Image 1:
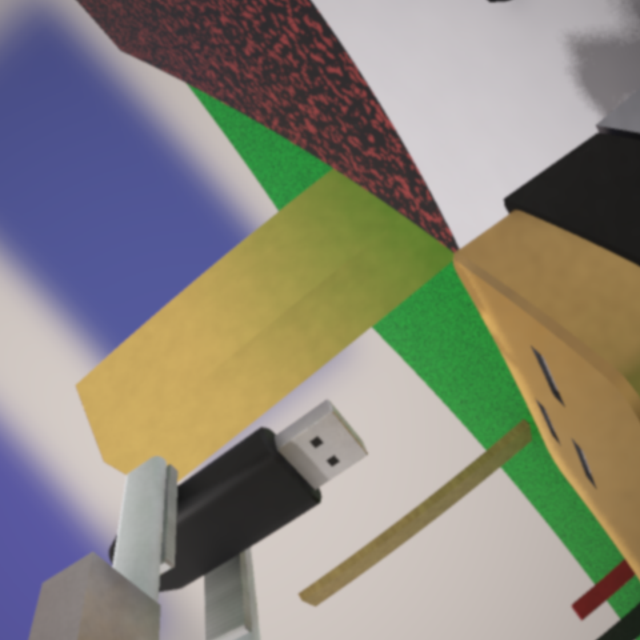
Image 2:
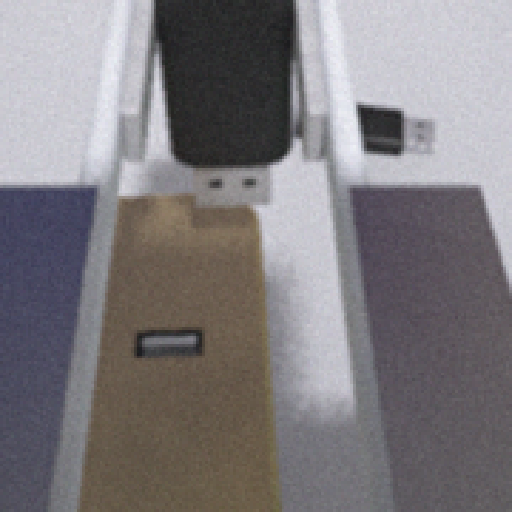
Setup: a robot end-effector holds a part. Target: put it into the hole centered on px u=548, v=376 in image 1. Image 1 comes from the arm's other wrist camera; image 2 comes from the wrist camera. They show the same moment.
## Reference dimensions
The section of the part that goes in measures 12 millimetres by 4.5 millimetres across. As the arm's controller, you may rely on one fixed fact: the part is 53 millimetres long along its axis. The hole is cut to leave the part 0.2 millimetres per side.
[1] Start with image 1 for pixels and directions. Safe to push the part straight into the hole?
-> No. Shift the part 12 mm down in the image and 4 mm farther from the camera. Then guide it straight in.
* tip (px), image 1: (348, 426)
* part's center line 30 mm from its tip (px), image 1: (217, 514)
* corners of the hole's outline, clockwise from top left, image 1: (529, 344), (543, 356), (565, 408), (553, 395)
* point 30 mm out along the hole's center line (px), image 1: (411, 469)
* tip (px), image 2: (233, 194)
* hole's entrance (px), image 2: (169, 343)
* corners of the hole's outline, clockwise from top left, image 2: (135, 331), (203, 328), (204, 355), (133, 358)
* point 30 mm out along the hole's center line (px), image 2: (158, 240)
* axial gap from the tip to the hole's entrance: 35 mm
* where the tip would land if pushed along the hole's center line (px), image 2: (236, 316)
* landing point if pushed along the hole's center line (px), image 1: (512, 314)
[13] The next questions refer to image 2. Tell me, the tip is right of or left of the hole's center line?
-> right
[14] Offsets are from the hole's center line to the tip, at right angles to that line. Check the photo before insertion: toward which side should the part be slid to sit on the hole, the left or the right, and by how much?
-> The left, 12 mm
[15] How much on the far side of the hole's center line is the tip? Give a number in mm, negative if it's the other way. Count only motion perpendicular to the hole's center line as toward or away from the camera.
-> 4
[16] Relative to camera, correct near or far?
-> Near
